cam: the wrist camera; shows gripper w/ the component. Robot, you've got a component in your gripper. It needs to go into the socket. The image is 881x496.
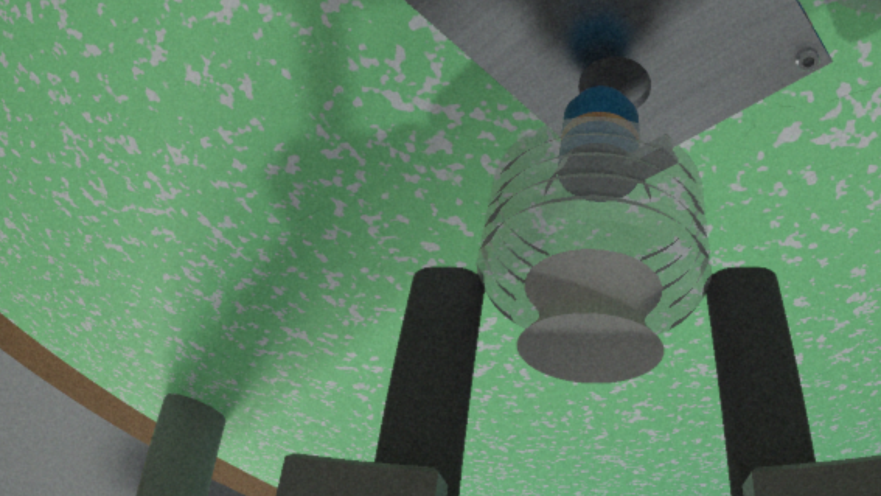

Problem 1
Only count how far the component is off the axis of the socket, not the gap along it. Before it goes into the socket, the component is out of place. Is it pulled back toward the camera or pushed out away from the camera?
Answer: Pulled back

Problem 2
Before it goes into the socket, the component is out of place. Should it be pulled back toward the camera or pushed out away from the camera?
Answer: Pushed out

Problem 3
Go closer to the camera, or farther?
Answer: Farther.

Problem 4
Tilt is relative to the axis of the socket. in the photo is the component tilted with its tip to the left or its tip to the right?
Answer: right

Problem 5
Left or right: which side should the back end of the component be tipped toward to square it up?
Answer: Right

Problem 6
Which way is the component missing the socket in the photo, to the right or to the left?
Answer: It's missing it to the left.

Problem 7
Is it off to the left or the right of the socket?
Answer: left
